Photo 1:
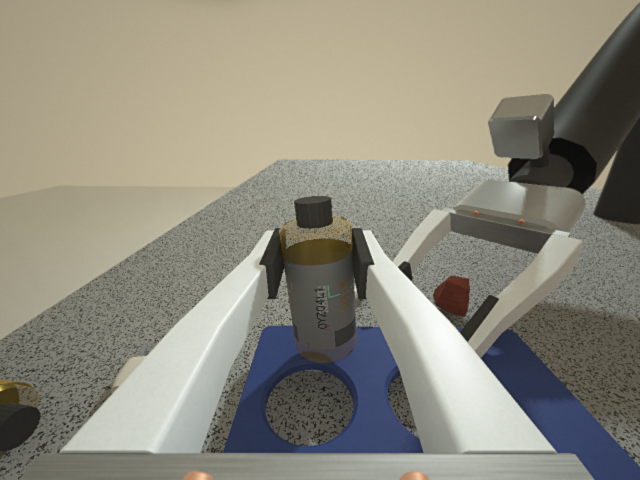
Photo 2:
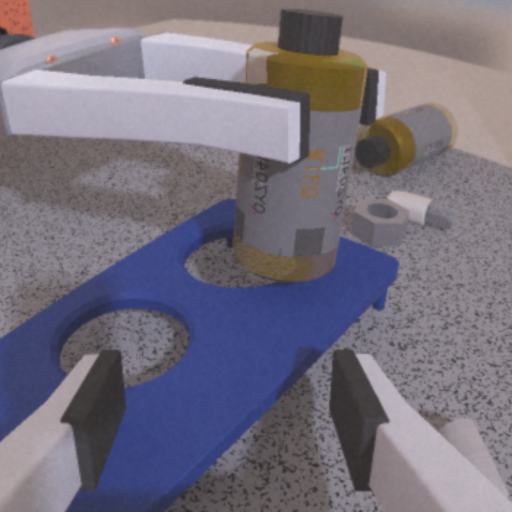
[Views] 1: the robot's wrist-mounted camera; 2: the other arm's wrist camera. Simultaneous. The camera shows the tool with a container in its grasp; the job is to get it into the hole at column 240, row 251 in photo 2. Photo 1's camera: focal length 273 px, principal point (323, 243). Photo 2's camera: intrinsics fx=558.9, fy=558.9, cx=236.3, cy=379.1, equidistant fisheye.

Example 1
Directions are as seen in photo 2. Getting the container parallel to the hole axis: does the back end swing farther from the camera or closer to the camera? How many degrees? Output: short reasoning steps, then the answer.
Leading end at (283, 258)
50 mm back along its center line: (299, 122)
If it were straight, that would be at (286, 124)
The difference has a component of 2.4 px farther from the camera
At about 1.03 px/mm, that's 2.4 / 1.03 = 2.3 mm
Its back end leans asin(2.3 / 50) = 3° that way, so its leading end points closer to the camera
So: Closer, 3°

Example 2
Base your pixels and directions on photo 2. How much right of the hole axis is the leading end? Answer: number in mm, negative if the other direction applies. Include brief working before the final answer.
Leading end at (283, 258), hole at (240, 251)
Gap along the axis ≈ 11.4 mm
Pushed straight in, it lands at (283, 284)
Its miss has a component of 42.4 px right
Scale that way ≈ 2.61 px/mm
Offset = 42.4 / 2.61 = 16.2 mm
So: 16.2

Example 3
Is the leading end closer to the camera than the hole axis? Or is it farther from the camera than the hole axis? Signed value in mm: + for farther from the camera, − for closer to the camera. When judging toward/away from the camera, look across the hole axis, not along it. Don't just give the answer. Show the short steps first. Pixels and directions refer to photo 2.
Photo 2: leading end at (283, 258), hole at (240, 251)
Photo 1: leading end at (326, 342), hole at (309, 396)
Let g be the gap along the axis, d the offset away from photo 2's camera, and s the offset to the right in photo 2
s ≈ 16.2 mm
In photo 2 it looks -2.7 mm out along the axis: 0.85 g + 0.53 d - 0.02 s = -2.7
In photo 1 it looks 10.4 mm across the axis (right is positive): -0.84 d - 0.54 s = 10.4
Solving: g = 11.4 mm, d = -22.8 mm
So: -22.8

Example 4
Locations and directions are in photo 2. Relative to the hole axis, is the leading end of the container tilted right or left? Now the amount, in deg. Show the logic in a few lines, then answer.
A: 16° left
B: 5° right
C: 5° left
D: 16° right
Leading end at (283, 258)
50 mm back along its center line: (299, 122)
If it were straight, that would be at (286, 124)
The difference has a component of 13.5 px right
At about 3.23 px/mm, that's 13.5 / 3.23 = 4.2 mm
Its back end leans asin(4.2 / 50) = 5° that way, so its leading end points left
So: C
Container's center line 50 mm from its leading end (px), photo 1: (319, 266)
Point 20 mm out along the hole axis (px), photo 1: (309, 367)
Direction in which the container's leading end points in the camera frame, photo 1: [0.08, 0.93, 0.35]
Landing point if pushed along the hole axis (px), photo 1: (326, 356)
